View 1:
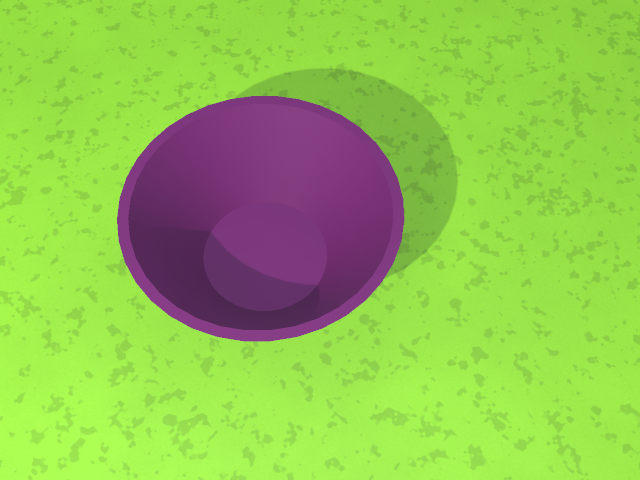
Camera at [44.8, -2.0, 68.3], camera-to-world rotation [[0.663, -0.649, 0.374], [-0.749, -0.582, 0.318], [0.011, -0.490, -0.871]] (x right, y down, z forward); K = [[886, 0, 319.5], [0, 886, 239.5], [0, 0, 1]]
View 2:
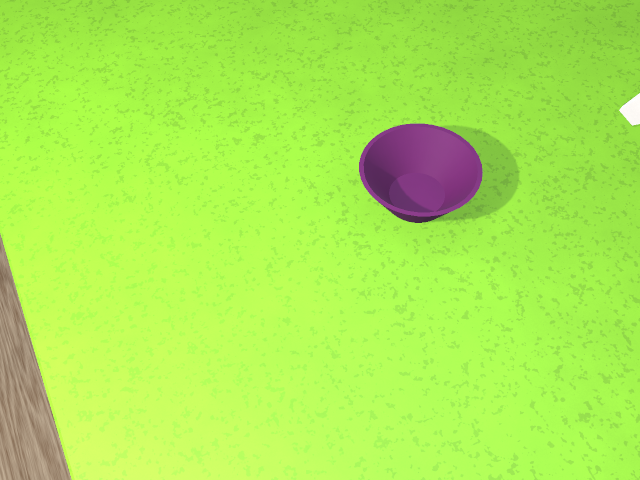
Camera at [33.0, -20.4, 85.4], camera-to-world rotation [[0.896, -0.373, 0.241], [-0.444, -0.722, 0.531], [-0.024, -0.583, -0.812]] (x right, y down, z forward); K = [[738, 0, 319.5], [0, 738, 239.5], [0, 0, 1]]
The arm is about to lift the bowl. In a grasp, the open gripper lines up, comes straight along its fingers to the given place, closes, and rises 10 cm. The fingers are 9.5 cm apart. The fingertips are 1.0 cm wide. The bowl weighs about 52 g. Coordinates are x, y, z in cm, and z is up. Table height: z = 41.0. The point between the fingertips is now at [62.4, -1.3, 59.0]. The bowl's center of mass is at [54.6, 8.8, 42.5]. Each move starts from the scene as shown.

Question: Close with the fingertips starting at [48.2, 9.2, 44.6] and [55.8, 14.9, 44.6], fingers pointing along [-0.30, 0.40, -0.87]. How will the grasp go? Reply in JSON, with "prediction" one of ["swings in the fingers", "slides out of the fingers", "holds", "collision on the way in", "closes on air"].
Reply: {"prediction": "slides out of the fingers"}

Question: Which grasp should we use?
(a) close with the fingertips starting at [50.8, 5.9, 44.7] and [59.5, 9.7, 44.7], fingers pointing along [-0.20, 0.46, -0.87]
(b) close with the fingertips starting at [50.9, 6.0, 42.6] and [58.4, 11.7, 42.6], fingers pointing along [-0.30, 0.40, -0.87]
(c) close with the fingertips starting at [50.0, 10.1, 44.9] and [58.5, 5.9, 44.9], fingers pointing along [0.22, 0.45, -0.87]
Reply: (b)

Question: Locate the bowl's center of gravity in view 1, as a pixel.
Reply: [263, 238]

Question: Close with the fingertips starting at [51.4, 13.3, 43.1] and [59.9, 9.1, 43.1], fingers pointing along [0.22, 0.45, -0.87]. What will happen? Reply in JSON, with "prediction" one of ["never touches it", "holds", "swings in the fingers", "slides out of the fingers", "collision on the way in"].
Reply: {"prediction": "holds"}

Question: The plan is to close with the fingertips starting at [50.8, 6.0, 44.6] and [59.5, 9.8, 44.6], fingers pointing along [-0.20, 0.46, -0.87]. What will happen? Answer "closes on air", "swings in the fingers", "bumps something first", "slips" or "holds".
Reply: slips

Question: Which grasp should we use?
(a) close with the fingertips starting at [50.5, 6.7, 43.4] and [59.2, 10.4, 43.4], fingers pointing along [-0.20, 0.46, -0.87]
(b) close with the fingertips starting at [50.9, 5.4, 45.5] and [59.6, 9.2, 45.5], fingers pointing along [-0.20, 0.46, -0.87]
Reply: (a)
